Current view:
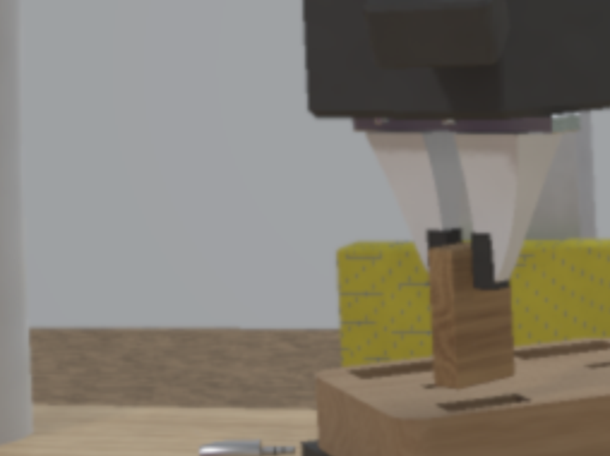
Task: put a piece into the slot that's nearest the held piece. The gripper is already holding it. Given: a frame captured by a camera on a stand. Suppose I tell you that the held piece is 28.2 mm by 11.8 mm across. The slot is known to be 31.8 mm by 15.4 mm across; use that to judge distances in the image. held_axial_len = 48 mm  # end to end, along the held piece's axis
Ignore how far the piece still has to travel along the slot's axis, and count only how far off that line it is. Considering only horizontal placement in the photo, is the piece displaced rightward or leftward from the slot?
It's displaced leftward.

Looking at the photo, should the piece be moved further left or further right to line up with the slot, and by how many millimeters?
Further right, 2.5 mm

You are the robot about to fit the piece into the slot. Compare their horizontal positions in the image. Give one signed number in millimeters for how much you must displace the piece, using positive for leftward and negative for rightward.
-2.5 mm
